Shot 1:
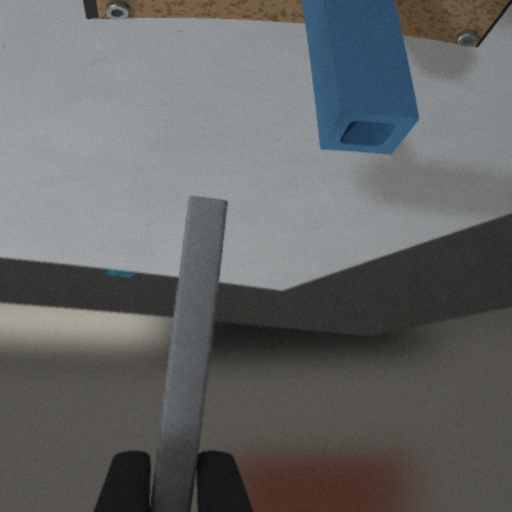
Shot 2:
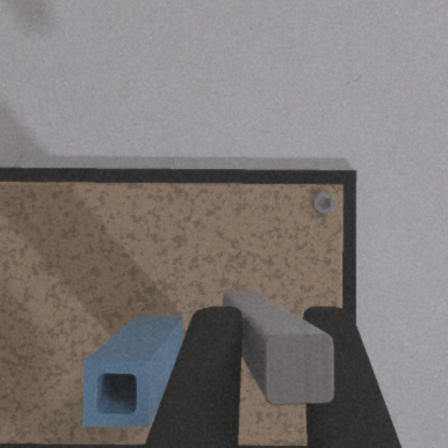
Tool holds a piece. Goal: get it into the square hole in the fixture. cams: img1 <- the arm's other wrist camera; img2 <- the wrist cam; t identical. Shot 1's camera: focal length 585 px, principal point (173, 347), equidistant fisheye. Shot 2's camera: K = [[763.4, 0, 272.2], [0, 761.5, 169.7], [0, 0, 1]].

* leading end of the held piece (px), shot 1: (207, 203)
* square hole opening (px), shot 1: (368, 134)
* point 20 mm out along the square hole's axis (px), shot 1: (380, 246)
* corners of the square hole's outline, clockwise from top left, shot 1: (351, 120), (398, 125), (382, 147), (338, 143)
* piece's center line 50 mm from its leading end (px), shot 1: (174, 472)
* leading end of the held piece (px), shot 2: (240, 309)
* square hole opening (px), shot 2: (116, 393)
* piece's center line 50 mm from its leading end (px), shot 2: (271, 339)
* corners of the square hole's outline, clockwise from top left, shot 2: (96, 373), (136, 373), (135, 413), (96, 413)
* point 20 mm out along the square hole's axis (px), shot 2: (93, 421)
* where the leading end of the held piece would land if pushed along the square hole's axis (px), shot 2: (242, 304)
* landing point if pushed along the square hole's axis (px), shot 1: (207, 173)
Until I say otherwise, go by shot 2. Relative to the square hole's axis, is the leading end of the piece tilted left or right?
left
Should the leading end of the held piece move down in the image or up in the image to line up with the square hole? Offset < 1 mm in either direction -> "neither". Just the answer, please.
down
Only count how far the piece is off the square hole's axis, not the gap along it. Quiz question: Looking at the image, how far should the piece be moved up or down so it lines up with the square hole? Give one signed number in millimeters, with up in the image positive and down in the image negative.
-18.4 mm
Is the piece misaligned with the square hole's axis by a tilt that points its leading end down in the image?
yes
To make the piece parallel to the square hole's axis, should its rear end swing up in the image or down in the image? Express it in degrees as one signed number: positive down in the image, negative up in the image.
+3.3
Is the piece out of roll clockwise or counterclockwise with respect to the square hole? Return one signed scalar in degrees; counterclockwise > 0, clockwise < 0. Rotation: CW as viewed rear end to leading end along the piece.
+0.4
